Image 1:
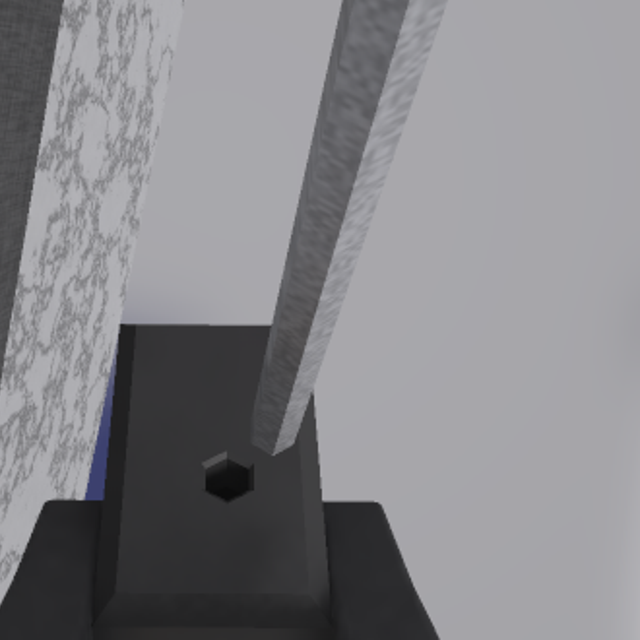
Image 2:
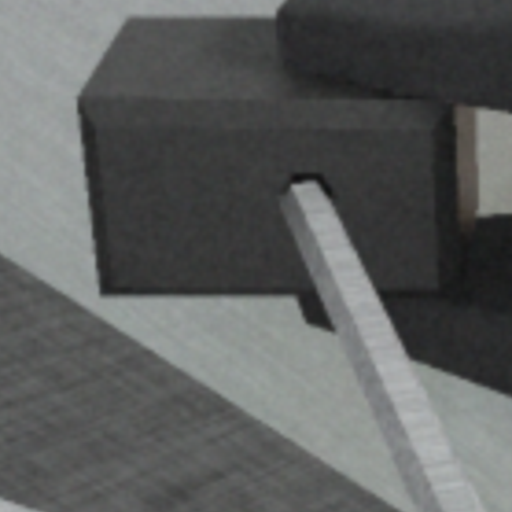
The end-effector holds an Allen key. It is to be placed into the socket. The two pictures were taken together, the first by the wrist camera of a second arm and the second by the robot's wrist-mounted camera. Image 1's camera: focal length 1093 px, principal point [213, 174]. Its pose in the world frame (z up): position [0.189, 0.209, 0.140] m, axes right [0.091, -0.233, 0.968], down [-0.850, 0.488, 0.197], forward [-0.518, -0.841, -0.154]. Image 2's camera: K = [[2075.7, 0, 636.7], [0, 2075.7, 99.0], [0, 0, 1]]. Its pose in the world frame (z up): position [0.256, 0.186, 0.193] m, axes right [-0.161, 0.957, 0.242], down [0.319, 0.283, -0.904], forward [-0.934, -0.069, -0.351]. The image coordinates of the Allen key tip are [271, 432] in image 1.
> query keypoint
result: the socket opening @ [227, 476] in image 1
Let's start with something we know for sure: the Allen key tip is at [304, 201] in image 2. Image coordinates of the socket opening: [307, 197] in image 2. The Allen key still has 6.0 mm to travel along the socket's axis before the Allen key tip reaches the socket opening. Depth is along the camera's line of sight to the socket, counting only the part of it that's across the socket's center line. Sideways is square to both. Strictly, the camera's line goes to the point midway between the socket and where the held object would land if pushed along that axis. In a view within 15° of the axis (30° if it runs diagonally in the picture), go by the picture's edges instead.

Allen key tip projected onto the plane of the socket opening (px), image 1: [268, 488]
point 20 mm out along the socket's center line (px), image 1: [231, 264]
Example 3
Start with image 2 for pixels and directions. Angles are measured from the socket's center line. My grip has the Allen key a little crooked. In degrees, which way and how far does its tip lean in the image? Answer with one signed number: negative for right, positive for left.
18°
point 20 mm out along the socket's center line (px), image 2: [253, 354]
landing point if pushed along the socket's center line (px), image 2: [318, 159]
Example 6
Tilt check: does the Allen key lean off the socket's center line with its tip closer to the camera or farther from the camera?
farther
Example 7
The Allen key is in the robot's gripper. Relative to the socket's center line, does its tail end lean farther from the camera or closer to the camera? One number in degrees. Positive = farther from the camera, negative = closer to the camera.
-9
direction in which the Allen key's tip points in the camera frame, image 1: [-0.04, 0.50, 0.86]
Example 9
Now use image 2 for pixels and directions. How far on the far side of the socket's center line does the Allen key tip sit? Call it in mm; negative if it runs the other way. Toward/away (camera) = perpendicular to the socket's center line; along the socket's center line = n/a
-3
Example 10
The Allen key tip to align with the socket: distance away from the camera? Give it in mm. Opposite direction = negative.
3
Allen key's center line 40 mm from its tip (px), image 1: [379, 50]
